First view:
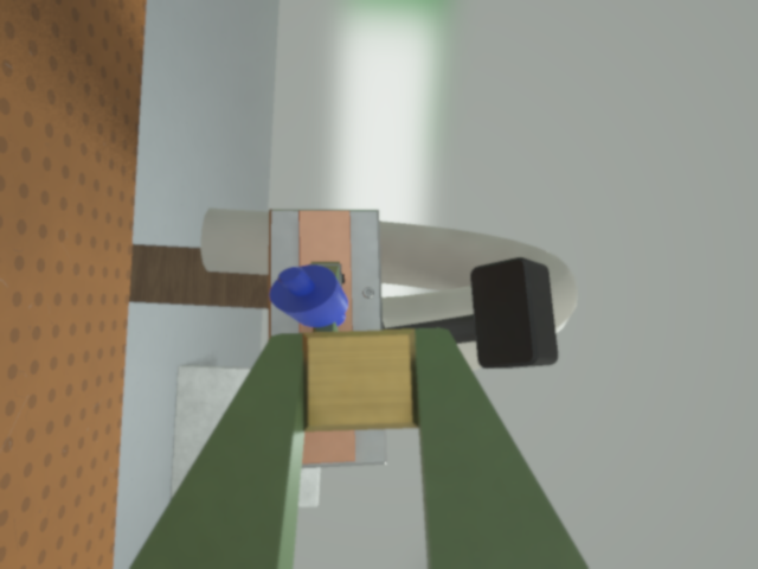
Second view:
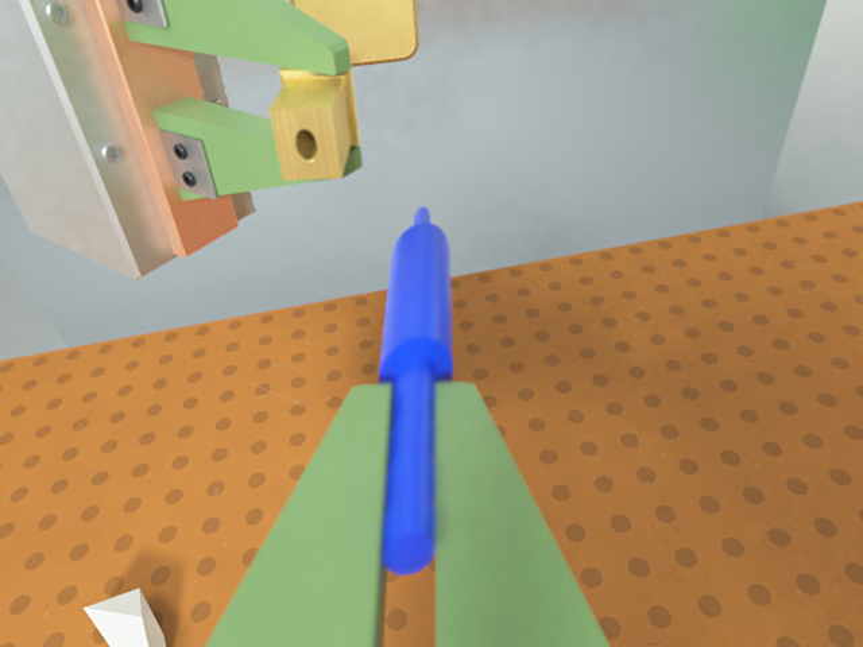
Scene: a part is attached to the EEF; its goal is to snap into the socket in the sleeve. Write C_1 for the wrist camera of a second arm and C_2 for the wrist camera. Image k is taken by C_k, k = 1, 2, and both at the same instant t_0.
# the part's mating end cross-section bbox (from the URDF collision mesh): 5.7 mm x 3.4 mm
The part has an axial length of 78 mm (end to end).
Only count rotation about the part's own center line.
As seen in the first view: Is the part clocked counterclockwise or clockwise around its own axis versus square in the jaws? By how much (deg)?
counterclockwise, 16 deg
